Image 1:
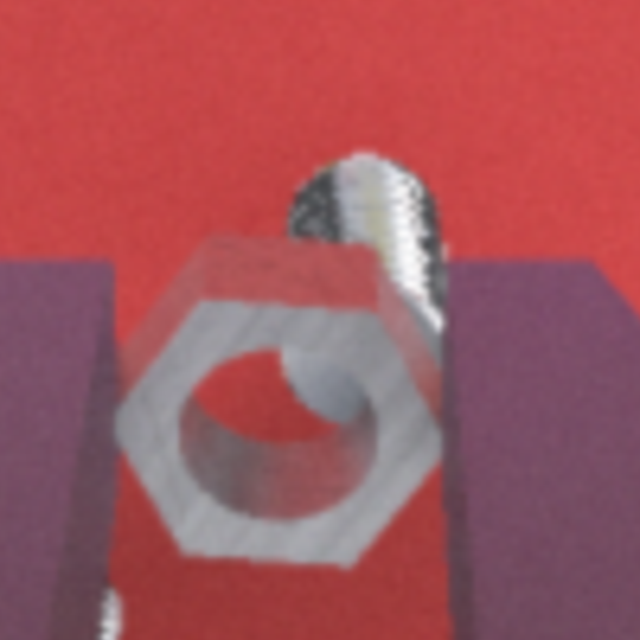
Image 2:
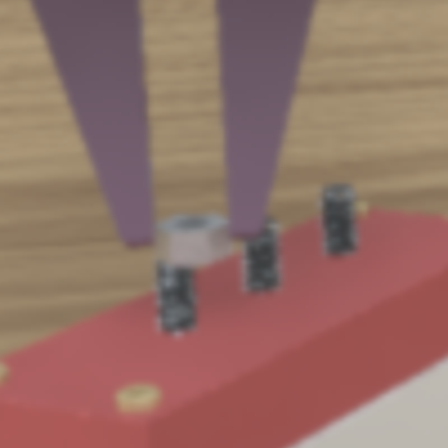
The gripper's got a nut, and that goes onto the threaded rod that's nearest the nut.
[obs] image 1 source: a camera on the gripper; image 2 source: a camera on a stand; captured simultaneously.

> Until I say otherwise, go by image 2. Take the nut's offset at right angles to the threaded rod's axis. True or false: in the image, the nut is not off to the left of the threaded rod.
True
